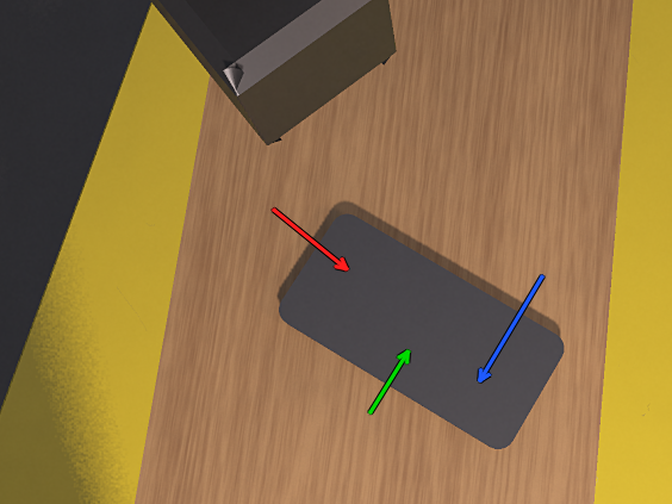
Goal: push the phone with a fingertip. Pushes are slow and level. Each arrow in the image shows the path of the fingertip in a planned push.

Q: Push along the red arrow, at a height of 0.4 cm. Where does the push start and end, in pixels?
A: From (273, 209) to (346, 268)

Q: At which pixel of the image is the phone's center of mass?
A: (421, 329)

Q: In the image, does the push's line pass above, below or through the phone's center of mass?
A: Through it

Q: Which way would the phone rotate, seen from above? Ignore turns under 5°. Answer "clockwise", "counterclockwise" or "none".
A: none
